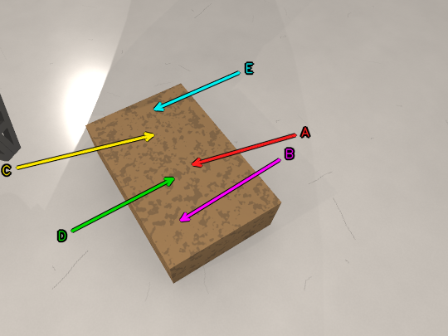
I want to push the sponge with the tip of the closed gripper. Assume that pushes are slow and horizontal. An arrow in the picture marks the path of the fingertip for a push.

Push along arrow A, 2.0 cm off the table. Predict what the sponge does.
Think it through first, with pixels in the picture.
The push goes from (294, 135) to (193, 164).
In the picture, it goes mostly left.
The center of mass is at (177, 174). Projected to the push's height, it's at (177, 169).
The push's line passes through the center of mass.
Pushing left, through the center of mass, slides it with almost no turn.
Answer: It slides along with almost no turn.
